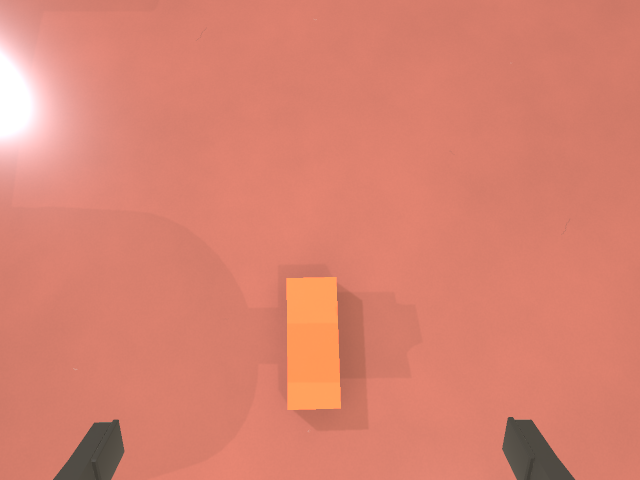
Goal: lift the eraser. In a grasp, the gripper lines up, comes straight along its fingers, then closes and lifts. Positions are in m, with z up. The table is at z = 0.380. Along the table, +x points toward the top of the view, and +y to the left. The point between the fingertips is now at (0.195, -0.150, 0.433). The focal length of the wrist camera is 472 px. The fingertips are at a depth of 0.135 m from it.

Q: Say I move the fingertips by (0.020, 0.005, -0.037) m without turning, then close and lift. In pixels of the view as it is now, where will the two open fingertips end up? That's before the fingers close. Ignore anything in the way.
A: (153, 360) and (447, 358)

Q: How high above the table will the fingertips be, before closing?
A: 0.016 m

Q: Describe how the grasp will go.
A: The fingers miss it, and close on air.

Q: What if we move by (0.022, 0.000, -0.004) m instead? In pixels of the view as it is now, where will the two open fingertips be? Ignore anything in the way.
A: (134, 354) and (492, 353)

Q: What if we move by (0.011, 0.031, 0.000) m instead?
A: (19, 396) and (396, 394)

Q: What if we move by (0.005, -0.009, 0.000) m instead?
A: (154, 415) and (532, 413)

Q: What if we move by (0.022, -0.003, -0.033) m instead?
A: (171, 356) and (470, 355)

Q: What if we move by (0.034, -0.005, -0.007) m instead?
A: (157, 315) and (500, 314)
